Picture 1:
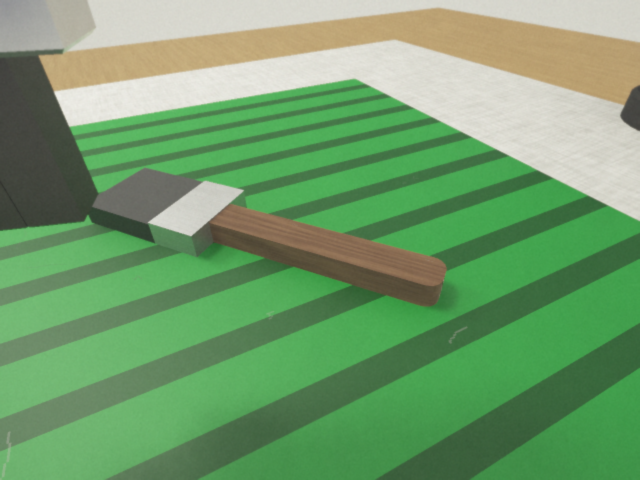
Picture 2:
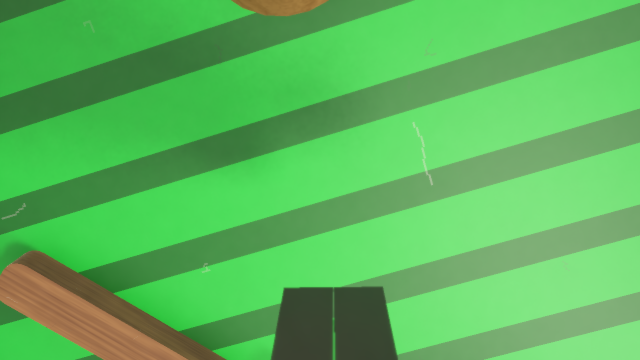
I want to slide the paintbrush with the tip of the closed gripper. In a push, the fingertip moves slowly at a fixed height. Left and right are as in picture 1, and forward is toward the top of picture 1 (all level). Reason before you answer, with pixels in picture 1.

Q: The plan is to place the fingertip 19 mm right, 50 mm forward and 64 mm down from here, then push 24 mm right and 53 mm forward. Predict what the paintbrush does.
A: Center of mass: (225, 223)
Path: (217, 268) to (282, 202)
Looking along the push, its line passes 18 mm right of the center of mass.
Pushing on the right turns it counterclockwise.
Answer: It slides, and turns counterclockwise by about 30° (seen from above).
